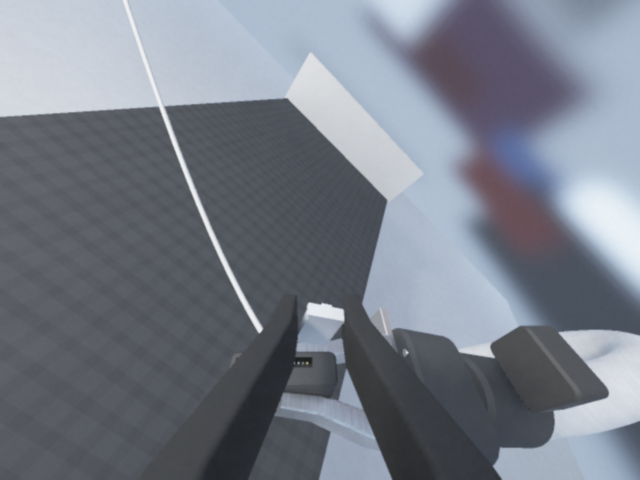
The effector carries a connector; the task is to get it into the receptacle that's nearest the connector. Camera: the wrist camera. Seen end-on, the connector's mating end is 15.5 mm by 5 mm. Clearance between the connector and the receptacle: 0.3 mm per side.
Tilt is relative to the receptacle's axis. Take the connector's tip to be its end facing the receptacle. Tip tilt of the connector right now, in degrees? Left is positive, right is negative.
+15°

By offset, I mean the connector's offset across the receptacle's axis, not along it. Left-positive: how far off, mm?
-5.5 mm

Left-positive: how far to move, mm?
5.5 mm

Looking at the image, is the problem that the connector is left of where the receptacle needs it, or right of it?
It's right of it.
